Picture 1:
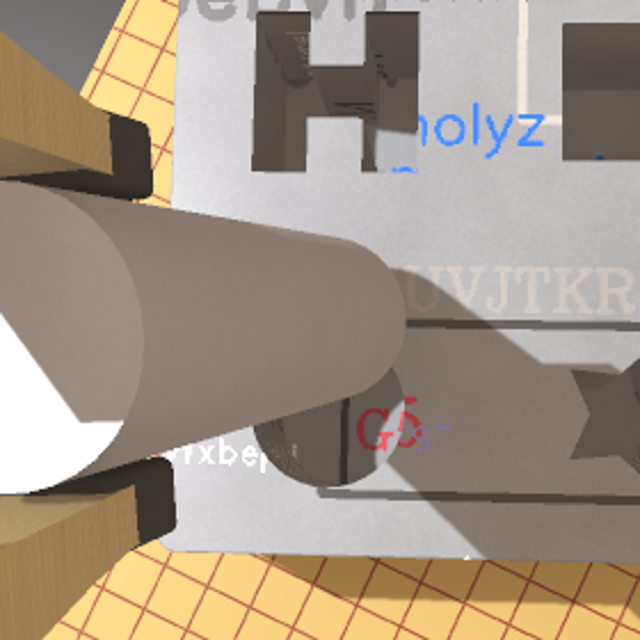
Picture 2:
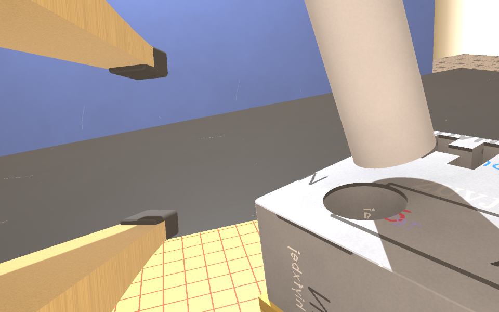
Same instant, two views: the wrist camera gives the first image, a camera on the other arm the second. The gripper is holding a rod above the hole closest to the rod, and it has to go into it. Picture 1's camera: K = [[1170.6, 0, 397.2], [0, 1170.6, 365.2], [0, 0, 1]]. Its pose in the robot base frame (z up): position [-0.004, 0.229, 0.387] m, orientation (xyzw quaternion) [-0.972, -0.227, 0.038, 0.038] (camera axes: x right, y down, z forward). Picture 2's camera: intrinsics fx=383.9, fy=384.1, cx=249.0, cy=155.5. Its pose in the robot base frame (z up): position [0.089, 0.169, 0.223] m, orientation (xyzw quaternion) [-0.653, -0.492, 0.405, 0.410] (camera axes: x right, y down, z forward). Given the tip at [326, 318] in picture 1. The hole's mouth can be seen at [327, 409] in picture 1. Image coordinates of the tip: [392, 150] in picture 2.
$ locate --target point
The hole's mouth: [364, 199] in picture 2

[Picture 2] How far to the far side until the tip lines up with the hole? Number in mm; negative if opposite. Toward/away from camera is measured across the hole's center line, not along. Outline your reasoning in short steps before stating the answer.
Tip at [392, 150], hole at [364, 199]
Gap along the axis ≈ 15.2 mm
Pushed straight in, it lands at [392, 185]
Its miss has a component of 14.2 px to the far side
Scale that way ≈ 1.13 px/mm
Offset = 14.2 / 1.13 = 12.6 mm
So: -12.6
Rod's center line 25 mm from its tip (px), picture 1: [283, 321]
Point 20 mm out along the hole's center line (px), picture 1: [315, 403]
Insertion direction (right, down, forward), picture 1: [0.06, 0.09, 0.99]
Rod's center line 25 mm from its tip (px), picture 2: [376, 89]
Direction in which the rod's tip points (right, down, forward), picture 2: [0.35, 0.90, 0.27]
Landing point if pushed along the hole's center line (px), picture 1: [335, 328]
